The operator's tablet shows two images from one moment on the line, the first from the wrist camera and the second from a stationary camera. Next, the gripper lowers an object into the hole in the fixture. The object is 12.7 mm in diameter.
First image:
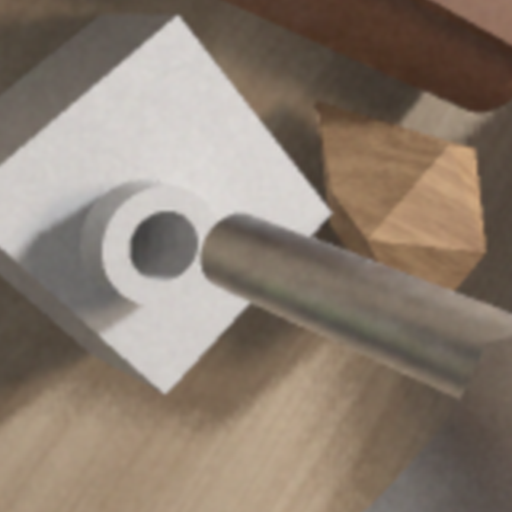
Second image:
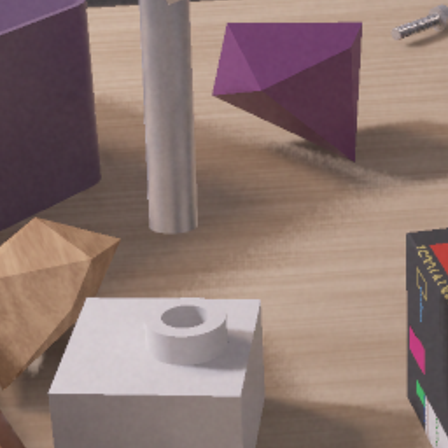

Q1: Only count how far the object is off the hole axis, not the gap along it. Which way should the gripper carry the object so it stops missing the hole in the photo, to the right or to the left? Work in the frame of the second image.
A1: It should carry it to the right.
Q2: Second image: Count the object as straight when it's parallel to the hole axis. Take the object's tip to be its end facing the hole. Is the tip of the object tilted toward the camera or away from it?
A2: toward
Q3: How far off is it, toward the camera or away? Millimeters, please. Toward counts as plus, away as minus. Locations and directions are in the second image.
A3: +6 mm
